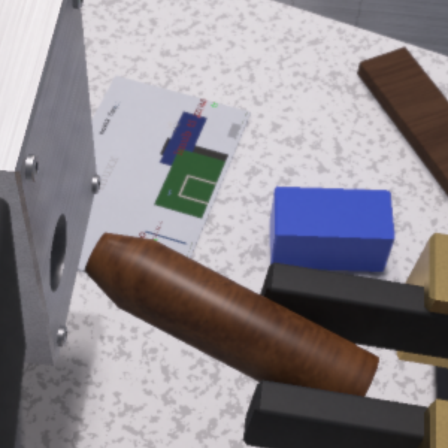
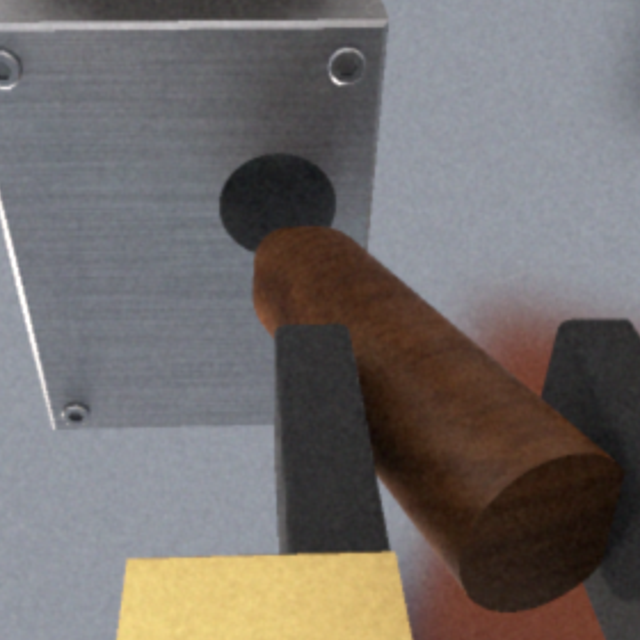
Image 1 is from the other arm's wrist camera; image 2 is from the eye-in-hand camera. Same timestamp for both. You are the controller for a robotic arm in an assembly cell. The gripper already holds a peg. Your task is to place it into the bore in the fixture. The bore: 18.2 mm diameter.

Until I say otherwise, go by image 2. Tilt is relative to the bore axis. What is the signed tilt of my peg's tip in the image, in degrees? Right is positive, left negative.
-18°
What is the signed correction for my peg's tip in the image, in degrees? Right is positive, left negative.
18°
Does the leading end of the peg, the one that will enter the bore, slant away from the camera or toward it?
away
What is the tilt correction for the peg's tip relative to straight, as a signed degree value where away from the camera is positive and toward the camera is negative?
-10°
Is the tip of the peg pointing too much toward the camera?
No
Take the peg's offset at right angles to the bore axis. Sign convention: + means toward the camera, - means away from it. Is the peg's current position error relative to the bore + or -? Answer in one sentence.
The error is -.
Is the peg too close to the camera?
No.
